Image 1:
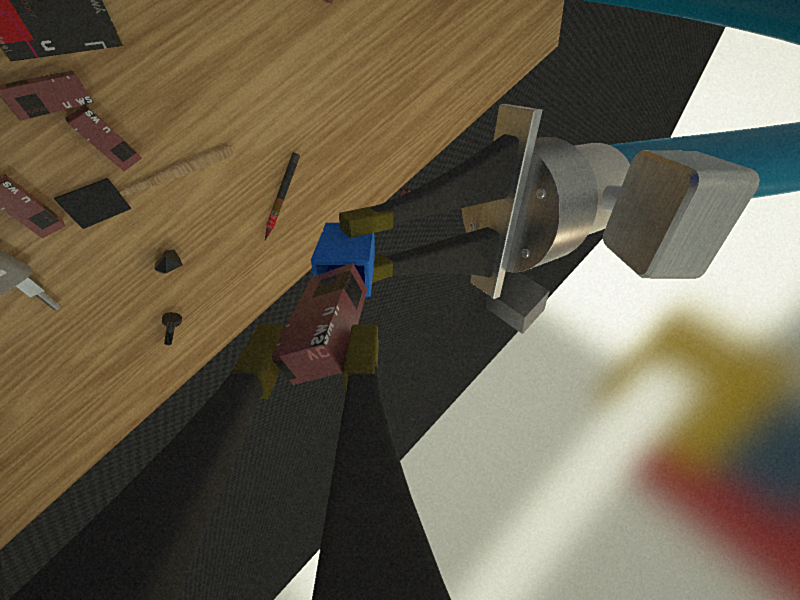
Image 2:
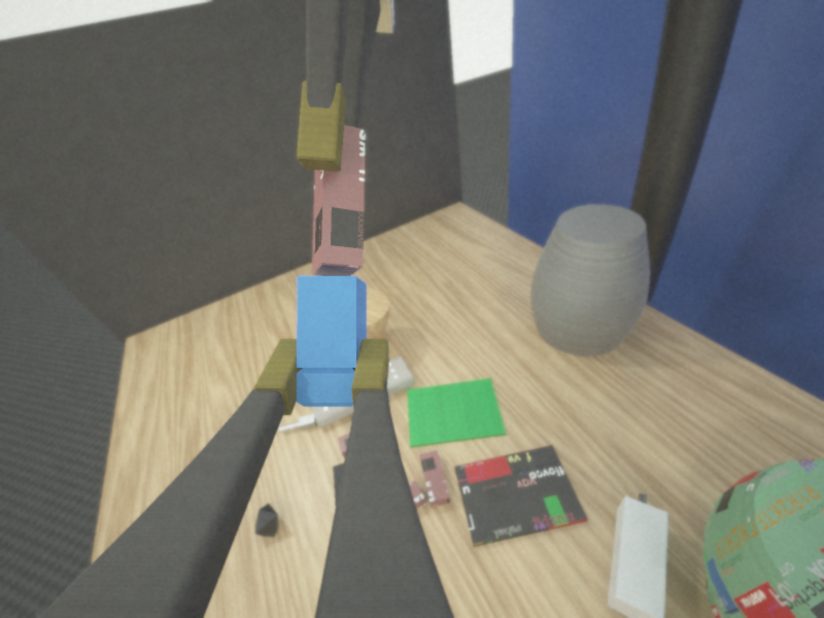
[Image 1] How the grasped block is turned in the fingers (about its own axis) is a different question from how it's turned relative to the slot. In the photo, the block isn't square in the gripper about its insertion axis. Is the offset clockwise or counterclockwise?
Counterclockwise
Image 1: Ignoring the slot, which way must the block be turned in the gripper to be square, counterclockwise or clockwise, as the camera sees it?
It must be turned clockwise in the gripper.
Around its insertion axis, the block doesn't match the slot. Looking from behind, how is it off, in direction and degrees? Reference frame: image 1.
Counter-clockwise by 24°
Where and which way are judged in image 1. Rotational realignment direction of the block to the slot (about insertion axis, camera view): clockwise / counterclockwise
clockwise
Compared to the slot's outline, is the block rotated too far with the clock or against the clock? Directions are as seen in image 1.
against
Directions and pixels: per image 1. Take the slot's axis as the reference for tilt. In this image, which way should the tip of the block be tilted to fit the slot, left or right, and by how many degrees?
Left, 5 degrees
